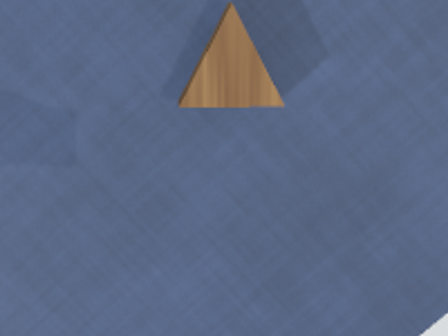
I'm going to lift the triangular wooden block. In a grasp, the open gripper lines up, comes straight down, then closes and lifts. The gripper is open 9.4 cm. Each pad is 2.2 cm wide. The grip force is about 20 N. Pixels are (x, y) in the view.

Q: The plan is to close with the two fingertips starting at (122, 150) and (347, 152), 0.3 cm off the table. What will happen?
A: The fingers miss it, and close on air.
